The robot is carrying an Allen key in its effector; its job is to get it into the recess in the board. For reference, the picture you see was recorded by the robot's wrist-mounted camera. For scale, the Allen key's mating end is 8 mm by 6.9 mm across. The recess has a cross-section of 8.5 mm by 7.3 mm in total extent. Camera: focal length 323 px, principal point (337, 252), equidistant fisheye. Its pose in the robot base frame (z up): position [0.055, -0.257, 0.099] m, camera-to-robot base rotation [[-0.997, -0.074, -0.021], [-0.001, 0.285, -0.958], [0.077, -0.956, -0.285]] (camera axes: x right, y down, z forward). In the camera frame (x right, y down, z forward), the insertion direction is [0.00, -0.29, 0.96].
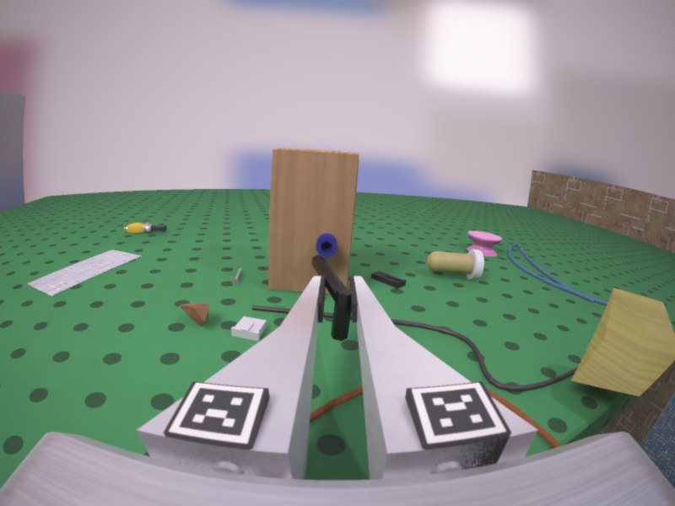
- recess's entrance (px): (326, 247)
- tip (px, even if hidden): (317, 260)
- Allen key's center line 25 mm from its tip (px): (327, 275)
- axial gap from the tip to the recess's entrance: 26.7 mm
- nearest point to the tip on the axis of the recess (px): (325, 259)
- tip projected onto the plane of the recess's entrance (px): (319, 248)
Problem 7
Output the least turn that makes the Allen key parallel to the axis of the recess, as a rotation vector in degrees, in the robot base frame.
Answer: [0, 0, -16]
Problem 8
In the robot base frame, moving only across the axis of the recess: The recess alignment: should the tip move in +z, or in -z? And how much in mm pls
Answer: 1.2 mm +z
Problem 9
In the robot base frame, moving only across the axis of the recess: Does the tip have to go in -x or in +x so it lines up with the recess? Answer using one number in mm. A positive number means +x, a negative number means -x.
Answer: -4.5
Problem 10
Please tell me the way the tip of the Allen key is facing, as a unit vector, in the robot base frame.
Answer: [0.27, -0.96, 0.00]
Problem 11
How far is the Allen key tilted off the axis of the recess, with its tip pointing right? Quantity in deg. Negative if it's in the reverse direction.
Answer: -16
